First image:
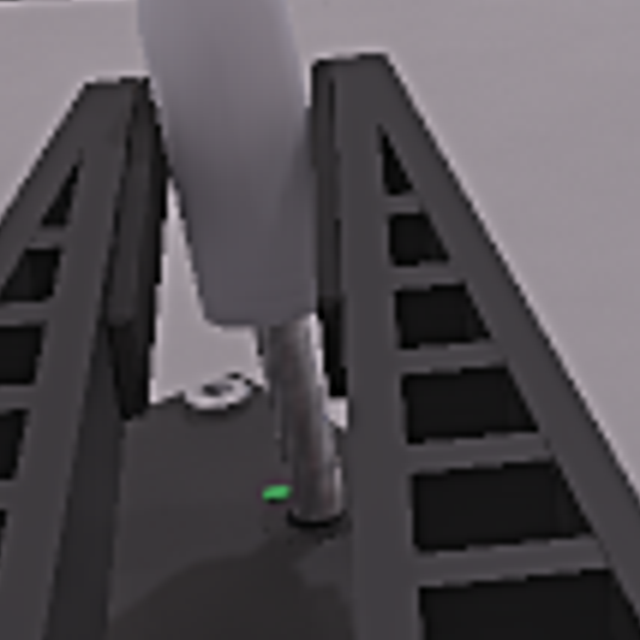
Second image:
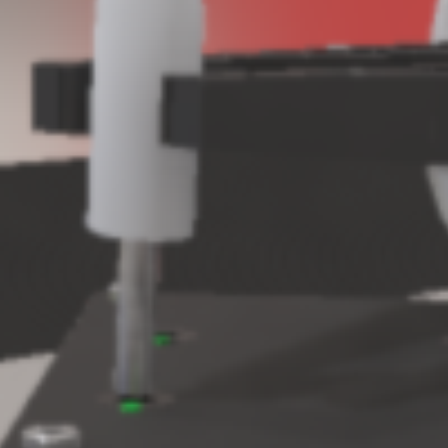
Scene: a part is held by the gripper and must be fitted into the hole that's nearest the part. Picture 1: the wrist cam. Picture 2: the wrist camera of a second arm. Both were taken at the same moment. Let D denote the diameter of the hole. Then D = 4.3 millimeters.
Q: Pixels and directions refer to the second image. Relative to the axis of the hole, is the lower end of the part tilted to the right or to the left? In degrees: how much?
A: left, 3°

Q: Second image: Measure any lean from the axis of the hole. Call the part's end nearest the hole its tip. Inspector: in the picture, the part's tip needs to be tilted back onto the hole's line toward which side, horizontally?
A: Right

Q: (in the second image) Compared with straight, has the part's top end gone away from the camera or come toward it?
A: Toward

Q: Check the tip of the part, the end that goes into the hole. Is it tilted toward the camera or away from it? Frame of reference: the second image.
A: Away from it

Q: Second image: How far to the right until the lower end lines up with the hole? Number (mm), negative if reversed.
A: 0
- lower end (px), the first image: x=322, y=515
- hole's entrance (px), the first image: x=313, y=516
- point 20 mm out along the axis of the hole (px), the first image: x=285, y=275
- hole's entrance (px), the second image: x=135, y=399
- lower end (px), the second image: x=133, y=395
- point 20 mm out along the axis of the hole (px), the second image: x=132, y=210
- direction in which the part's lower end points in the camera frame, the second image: [-0.11, 0.94, 0.33]
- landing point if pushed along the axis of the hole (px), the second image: x=133, y=398
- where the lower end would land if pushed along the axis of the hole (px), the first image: x=322, y=518

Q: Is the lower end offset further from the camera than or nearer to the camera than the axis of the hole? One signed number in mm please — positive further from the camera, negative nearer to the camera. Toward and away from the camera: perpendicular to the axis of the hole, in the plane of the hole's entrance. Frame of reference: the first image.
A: 0
